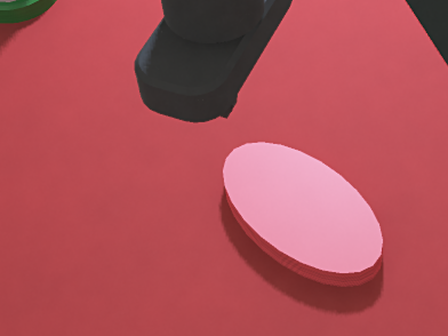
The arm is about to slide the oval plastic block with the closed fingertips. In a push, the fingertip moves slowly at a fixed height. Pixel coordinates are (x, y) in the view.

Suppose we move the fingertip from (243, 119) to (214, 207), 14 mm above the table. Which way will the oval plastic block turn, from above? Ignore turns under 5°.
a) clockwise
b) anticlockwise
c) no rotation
b
